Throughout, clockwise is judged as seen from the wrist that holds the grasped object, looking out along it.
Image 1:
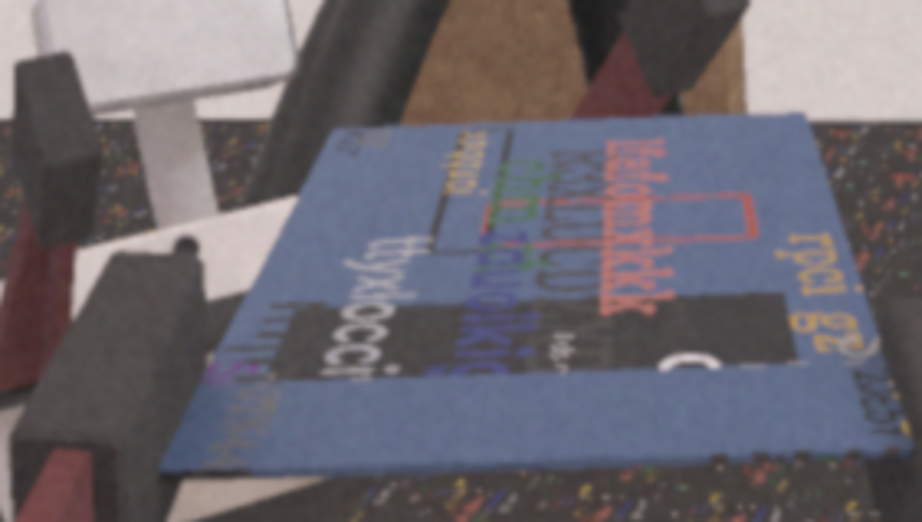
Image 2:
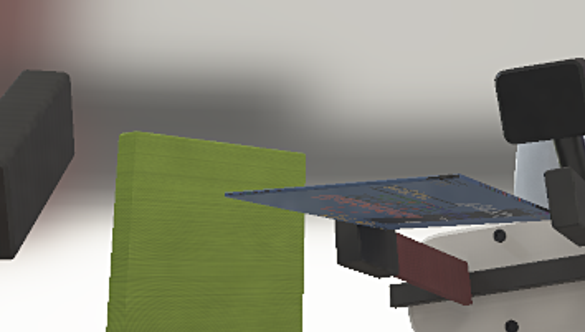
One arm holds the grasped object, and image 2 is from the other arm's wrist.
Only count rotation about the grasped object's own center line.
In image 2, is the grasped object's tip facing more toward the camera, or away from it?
toward
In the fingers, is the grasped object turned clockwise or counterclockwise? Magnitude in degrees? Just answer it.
6 degrees counterclockwise
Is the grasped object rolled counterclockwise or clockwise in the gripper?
counterclockwise
